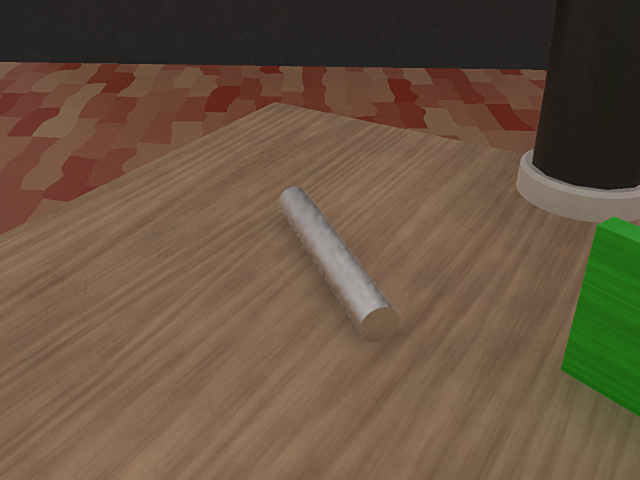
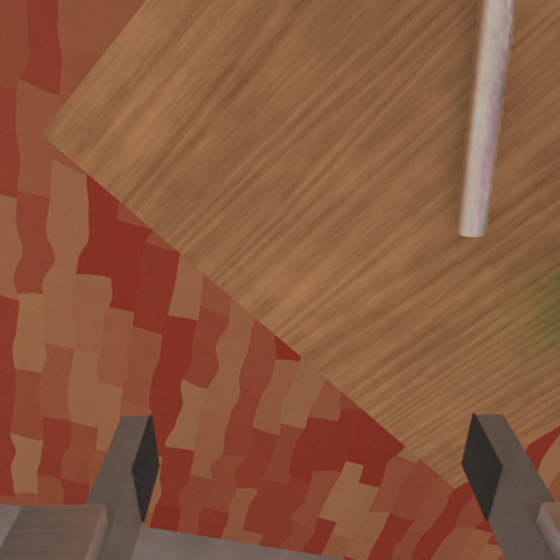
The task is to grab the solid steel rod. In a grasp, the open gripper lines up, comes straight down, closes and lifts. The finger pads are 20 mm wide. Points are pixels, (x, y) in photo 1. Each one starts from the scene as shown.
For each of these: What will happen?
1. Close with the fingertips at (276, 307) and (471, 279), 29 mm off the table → The fingers miss it, and close on air.
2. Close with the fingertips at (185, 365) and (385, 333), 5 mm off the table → A finger hits the solid steel rod on the way in.
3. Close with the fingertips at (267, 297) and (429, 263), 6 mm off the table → It's held firmly, and lifts cleanly.
